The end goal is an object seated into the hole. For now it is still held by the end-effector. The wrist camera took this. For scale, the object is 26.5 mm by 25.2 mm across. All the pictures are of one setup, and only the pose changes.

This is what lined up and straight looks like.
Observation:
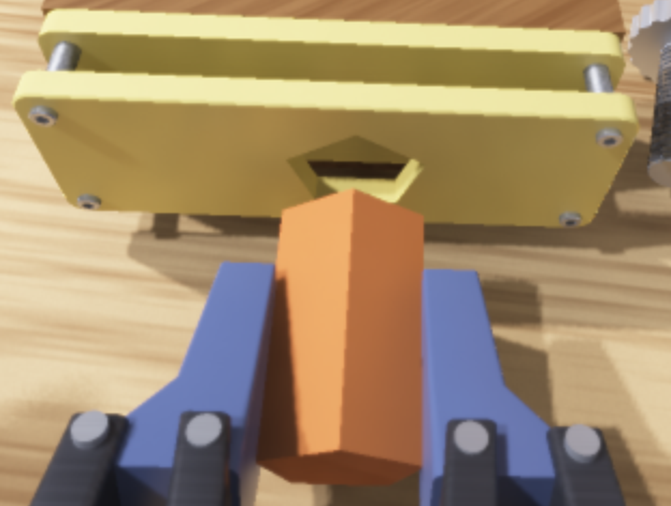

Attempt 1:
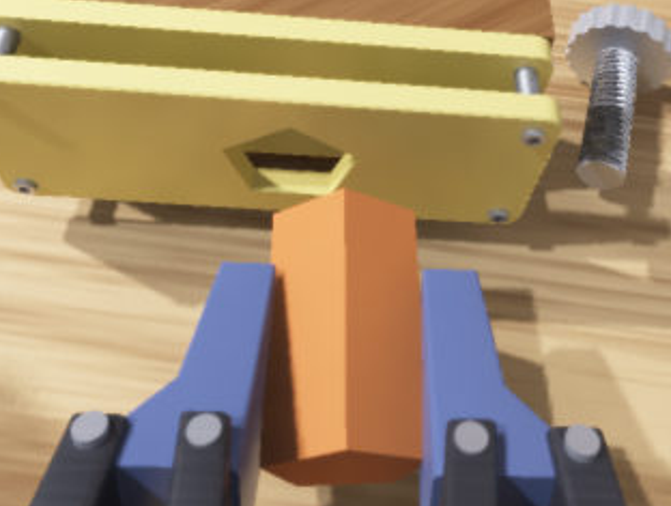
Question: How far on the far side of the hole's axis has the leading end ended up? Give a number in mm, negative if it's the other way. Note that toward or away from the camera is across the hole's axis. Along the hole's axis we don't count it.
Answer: -4

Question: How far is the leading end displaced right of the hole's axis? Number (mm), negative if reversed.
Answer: 12

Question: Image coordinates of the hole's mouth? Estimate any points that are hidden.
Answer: [290, 165]

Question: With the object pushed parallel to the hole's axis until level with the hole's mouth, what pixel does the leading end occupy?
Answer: [348, 160]

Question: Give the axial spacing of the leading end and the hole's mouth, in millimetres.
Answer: 14

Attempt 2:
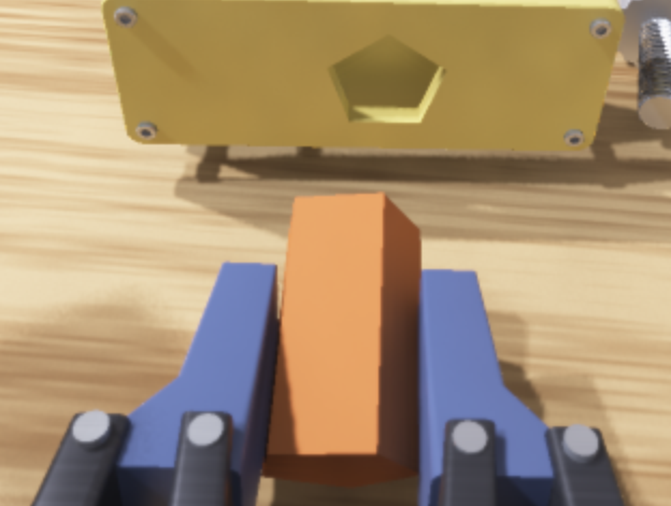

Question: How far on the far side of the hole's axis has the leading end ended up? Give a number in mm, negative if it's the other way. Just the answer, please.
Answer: 2

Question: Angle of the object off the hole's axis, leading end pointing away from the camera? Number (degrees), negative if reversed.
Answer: -14

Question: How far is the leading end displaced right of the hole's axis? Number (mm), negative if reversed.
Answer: -8

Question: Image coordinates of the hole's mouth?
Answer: [386, 84]

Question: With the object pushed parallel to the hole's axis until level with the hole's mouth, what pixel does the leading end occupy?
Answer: [354, 91]

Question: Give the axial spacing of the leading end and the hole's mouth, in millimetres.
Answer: 39

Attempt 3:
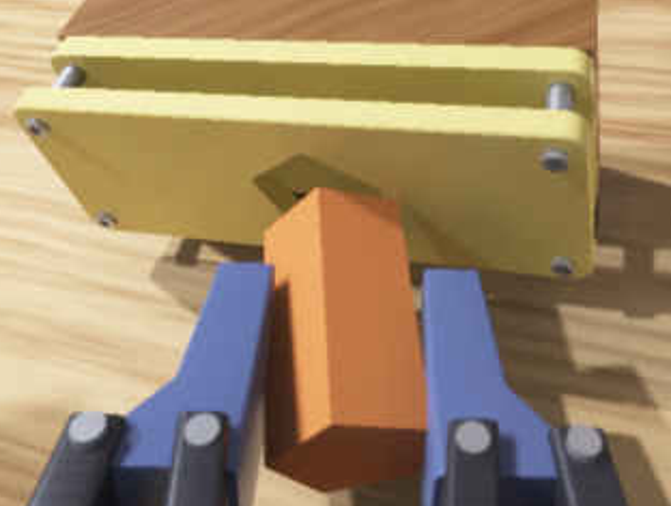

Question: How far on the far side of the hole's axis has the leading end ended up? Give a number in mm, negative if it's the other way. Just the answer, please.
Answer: 1

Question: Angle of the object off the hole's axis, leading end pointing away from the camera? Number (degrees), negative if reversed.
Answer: 8

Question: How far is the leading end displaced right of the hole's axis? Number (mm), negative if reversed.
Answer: 5

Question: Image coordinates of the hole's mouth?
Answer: [319, 198]

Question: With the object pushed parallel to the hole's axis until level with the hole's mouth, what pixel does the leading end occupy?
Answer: [343, 209]

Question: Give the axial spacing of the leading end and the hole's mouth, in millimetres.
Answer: 5
